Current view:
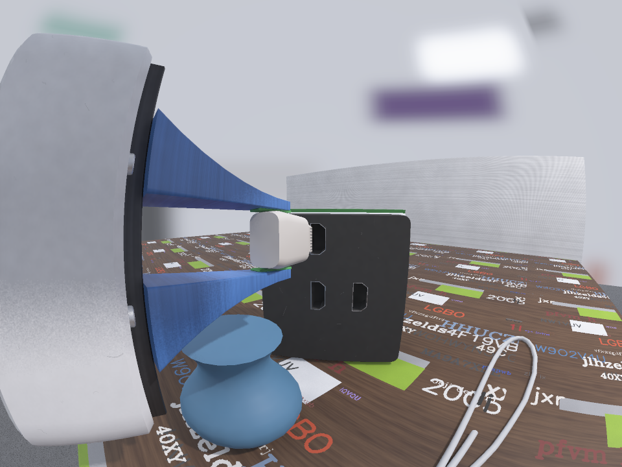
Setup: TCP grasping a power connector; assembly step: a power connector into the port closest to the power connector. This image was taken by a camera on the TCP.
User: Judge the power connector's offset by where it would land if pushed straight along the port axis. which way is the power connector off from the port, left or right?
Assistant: left
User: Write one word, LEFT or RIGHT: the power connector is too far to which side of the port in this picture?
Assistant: LEFT
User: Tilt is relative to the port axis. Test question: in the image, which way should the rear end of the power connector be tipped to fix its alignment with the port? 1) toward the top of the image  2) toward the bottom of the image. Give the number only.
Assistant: 2
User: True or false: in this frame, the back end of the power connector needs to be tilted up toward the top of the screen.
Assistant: False
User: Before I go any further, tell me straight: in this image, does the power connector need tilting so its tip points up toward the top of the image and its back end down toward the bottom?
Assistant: Yes
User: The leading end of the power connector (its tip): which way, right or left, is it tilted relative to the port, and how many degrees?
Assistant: Right, 5.7°
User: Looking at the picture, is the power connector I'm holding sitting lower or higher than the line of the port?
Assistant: higher
